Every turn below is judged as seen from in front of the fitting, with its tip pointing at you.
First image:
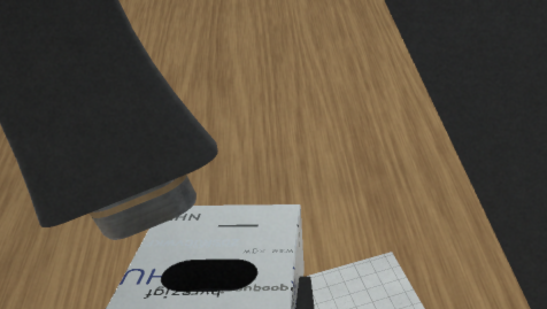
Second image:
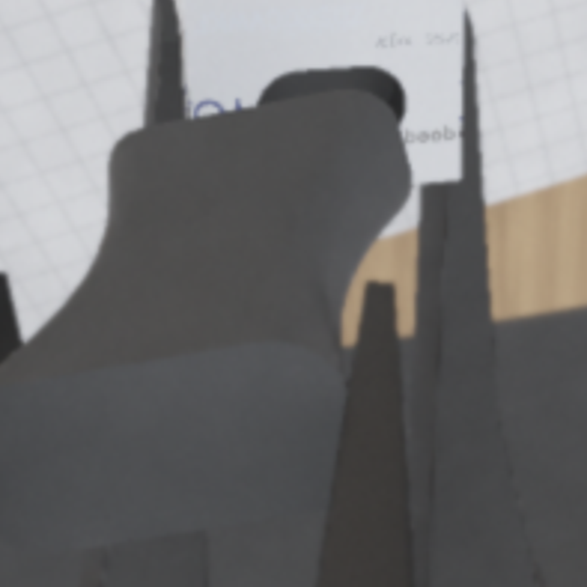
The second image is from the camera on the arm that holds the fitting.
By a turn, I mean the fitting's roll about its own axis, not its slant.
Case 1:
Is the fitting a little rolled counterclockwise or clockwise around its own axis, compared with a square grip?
Clockwise
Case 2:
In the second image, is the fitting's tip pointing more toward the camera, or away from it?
Away
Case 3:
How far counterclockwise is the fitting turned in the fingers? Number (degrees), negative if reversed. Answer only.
-13
